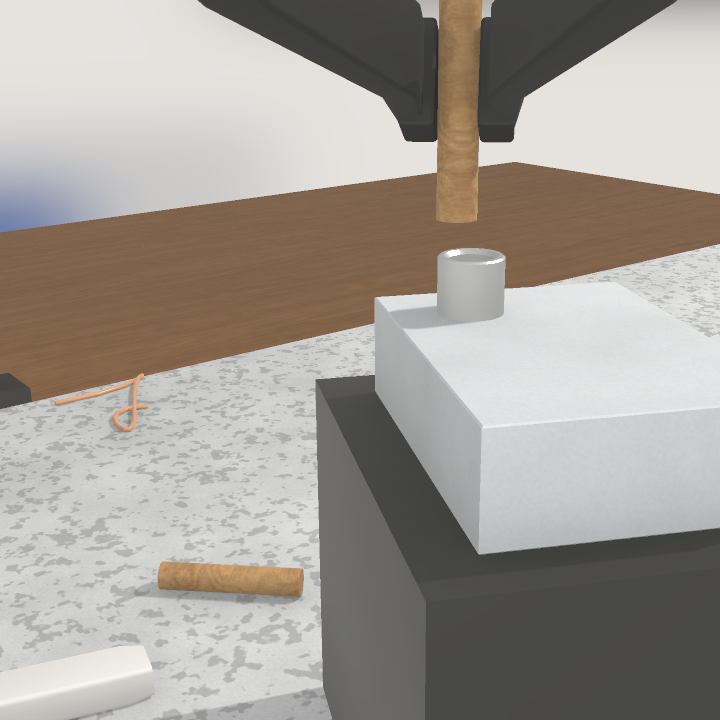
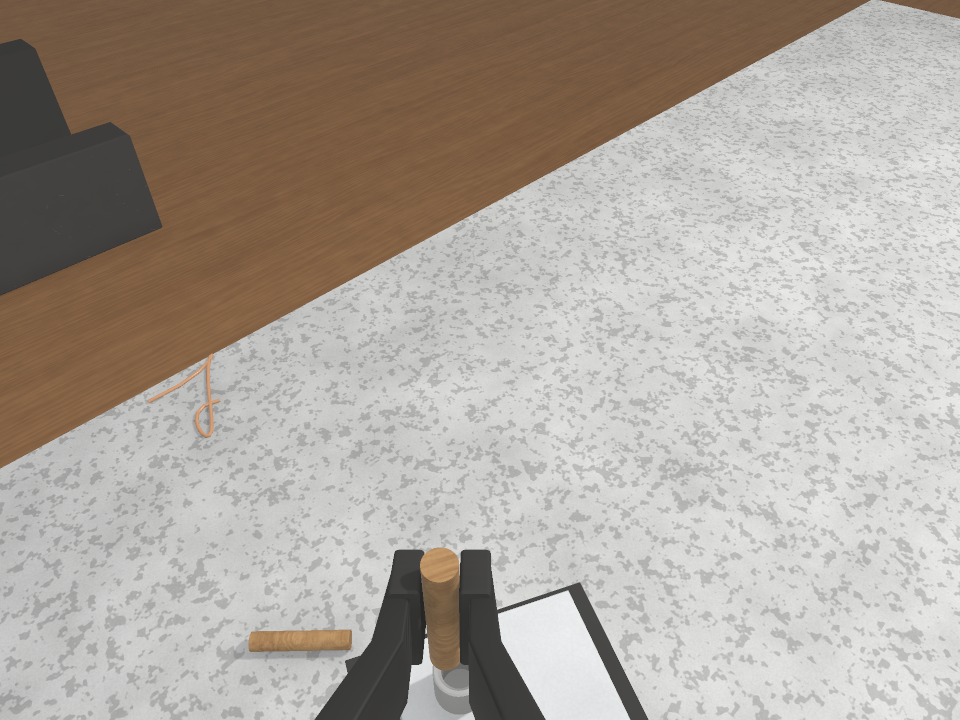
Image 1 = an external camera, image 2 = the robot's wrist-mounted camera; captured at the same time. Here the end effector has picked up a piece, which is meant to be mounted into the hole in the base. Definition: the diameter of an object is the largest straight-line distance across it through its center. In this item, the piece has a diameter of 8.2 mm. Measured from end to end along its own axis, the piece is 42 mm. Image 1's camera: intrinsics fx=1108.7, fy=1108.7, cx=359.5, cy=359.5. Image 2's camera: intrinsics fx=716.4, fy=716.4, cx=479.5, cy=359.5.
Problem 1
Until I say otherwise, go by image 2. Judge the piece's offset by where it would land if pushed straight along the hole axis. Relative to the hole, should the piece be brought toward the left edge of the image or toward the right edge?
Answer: It should be brought toward the right edge.

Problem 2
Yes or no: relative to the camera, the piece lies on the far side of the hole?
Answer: Yes

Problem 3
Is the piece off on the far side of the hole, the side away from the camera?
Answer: Yes

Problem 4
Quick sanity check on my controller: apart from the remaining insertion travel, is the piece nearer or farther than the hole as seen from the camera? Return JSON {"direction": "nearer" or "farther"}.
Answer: {"direction": "farther"}
